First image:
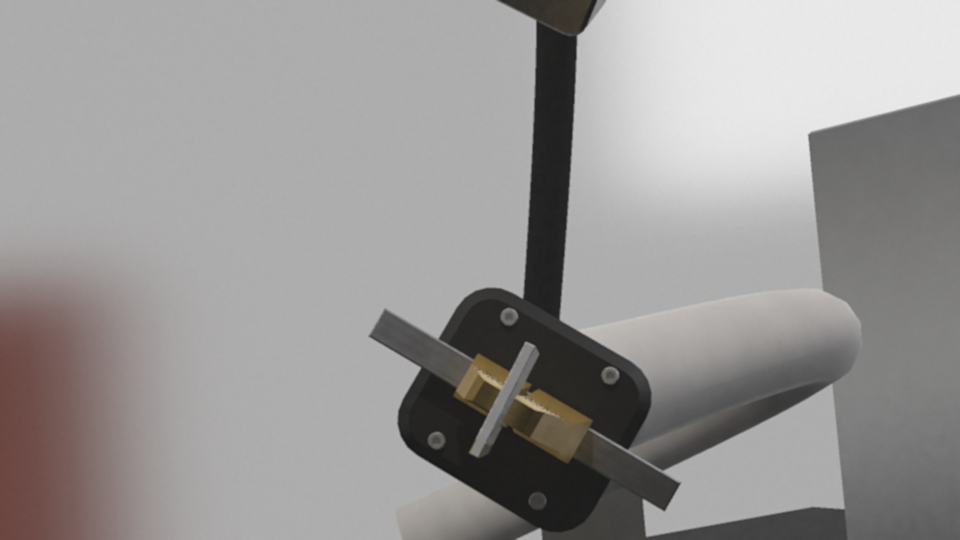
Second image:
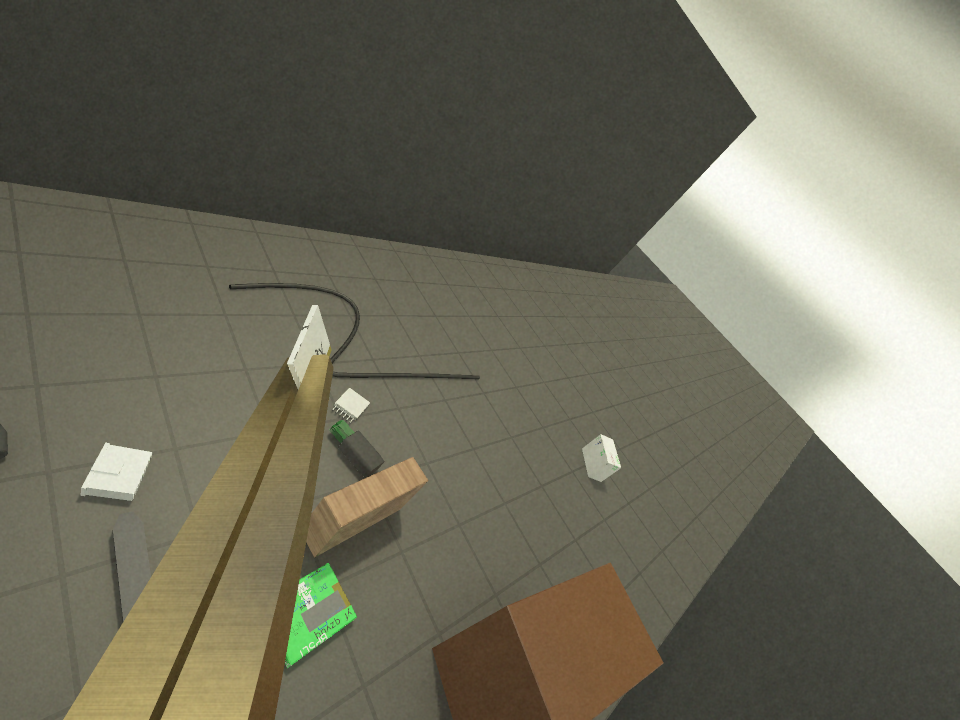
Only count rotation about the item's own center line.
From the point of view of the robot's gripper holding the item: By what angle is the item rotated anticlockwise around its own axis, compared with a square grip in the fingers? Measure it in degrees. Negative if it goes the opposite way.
-3

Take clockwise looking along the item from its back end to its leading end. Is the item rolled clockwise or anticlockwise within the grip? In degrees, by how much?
Clockwise, 3 degrees

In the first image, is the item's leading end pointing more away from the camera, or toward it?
Toward

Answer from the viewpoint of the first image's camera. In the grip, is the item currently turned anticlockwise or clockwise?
Anticlockwise
